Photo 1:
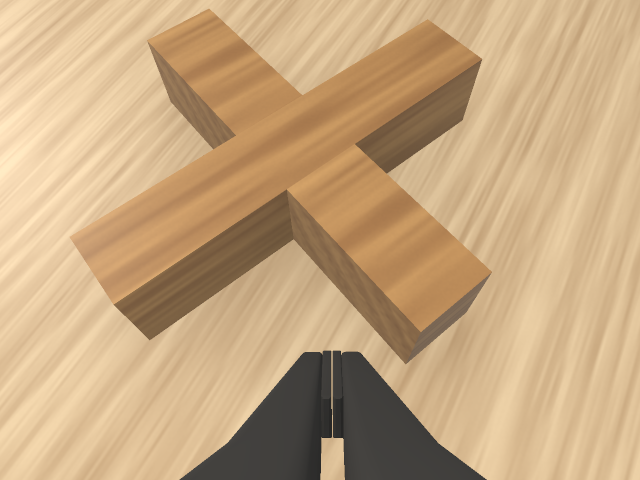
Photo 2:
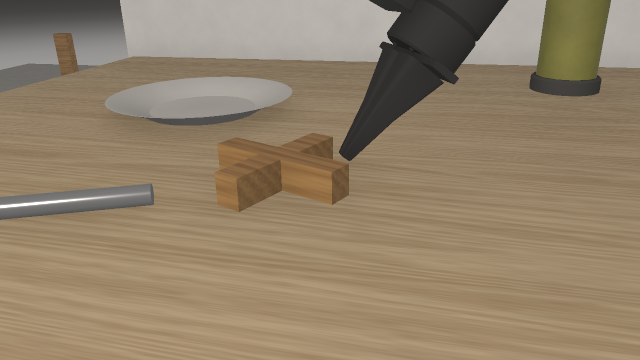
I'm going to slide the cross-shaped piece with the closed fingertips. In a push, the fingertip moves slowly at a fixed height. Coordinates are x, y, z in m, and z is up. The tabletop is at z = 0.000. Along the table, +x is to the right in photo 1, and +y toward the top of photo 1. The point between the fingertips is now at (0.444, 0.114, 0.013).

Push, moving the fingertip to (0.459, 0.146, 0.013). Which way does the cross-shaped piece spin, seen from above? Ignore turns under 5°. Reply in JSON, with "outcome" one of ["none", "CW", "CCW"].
{"outcome": "CCW"}
